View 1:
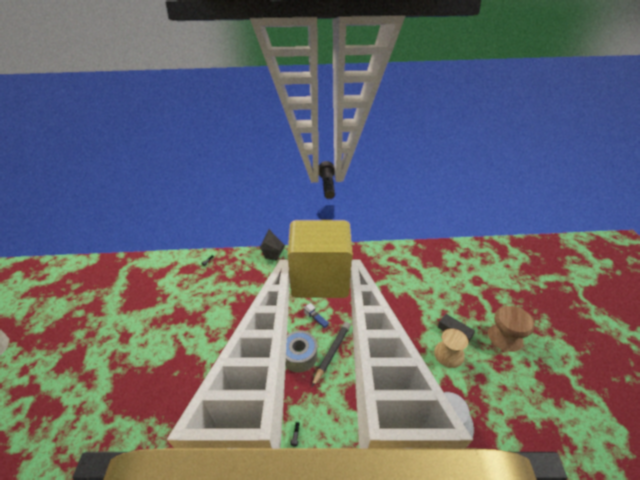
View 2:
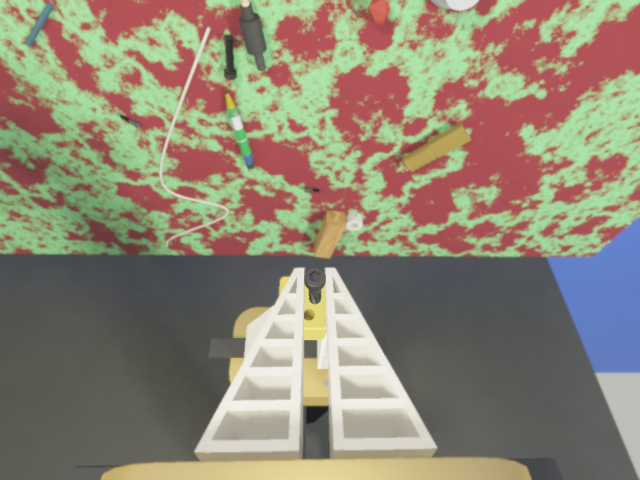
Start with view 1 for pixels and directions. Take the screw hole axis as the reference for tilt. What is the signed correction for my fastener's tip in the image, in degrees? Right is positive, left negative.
-3°
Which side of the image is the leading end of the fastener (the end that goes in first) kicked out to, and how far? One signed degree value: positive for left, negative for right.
-3°
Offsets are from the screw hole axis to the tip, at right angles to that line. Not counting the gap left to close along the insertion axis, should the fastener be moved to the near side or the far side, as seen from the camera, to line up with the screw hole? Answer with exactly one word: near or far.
far
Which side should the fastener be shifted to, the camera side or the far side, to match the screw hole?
The far side, 1 mm.
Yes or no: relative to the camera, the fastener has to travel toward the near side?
No
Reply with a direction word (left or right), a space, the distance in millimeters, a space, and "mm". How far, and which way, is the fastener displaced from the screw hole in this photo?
right 2 mm
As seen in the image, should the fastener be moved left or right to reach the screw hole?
Left
